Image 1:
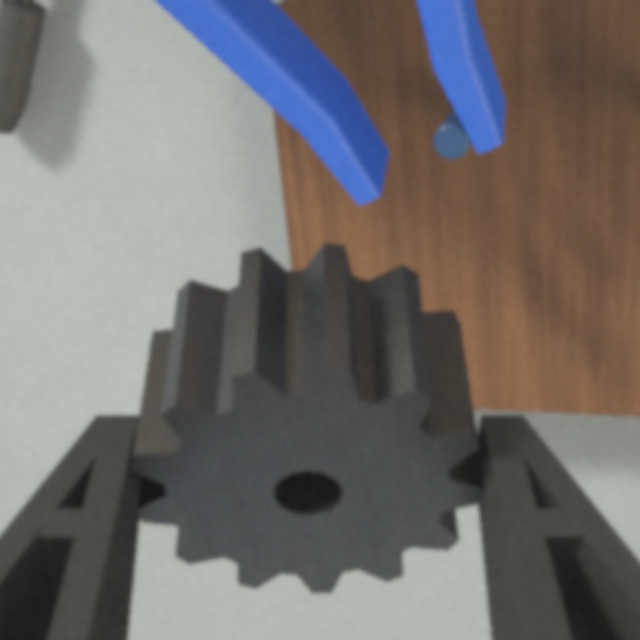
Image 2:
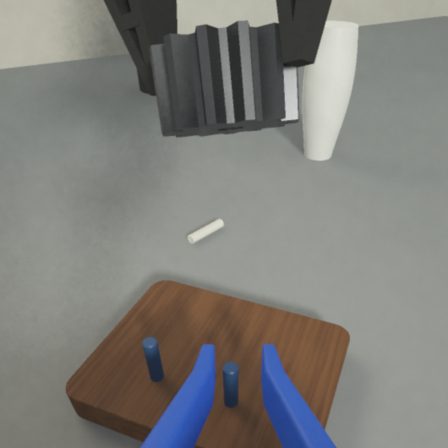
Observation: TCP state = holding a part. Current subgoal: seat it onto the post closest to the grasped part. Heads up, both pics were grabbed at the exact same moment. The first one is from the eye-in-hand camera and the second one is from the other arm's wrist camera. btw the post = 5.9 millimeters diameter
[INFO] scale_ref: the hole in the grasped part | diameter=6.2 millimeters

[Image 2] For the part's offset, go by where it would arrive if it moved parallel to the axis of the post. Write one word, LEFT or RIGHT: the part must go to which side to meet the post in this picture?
LEFT

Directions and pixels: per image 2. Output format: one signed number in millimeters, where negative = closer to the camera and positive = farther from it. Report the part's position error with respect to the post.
1

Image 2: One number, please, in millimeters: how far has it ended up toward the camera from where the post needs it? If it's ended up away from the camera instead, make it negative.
-1 mm

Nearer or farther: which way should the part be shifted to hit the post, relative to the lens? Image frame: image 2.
Nearer

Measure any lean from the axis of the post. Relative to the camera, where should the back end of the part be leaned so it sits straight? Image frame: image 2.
Toward the camera

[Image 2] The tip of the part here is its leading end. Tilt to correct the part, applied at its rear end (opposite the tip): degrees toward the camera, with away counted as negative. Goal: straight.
23.0°

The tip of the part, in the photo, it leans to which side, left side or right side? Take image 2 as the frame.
right

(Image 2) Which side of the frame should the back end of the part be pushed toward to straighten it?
Right
